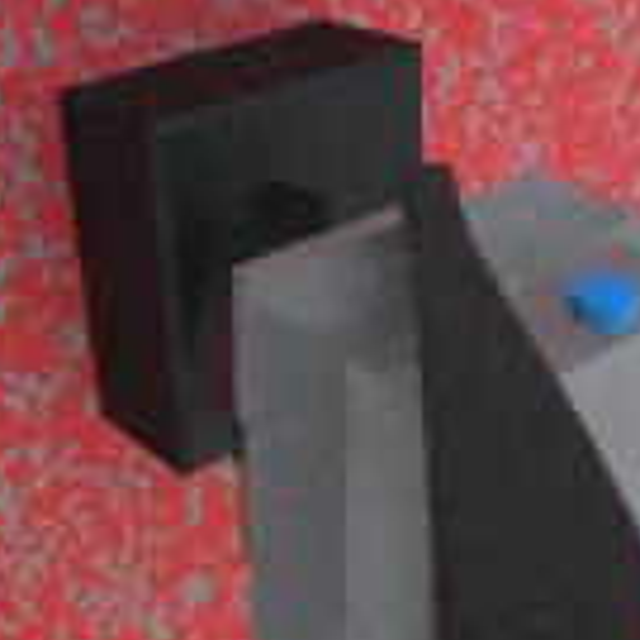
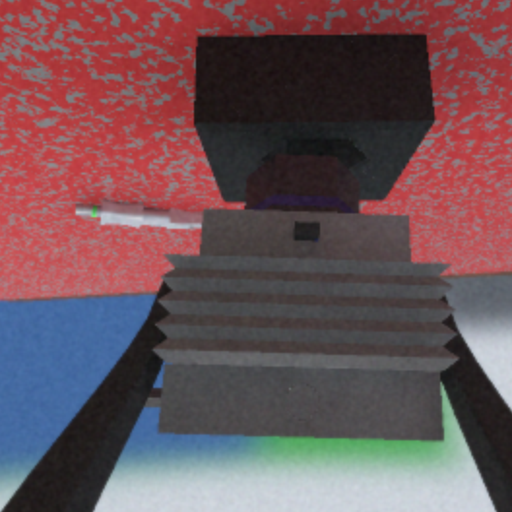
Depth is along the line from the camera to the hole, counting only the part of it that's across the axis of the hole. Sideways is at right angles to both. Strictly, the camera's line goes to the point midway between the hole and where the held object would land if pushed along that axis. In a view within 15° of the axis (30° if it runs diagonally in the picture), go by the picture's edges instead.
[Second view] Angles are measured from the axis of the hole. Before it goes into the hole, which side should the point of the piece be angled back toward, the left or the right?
It should be angled back toward the left.
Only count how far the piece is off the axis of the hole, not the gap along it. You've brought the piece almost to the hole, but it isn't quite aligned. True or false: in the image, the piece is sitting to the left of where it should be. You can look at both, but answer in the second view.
True
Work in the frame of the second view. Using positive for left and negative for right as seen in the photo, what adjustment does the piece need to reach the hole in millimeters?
-3.2 mm
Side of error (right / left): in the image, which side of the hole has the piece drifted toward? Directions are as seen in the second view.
Left
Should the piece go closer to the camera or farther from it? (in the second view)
Farther
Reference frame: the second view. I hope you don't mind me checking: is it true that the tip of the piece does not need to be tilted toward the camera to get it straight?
No
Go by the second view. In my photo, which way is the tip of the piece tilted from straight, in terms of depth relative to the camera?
Away from the camera
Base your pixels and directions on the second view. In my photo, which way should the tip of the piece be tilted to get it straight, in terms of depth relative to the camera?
Toward the camera
